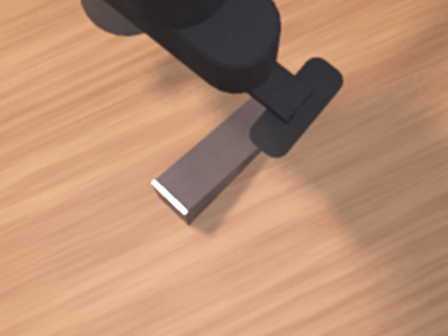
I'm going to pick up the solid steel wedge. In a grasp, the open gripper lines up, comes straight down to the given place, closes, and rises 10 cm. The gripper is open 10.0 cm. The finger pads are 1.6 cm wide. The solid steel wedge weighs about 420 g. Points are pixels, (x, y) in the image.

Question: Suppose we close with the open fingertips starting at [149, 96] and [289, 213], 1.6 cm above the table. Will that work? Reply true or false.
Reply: true
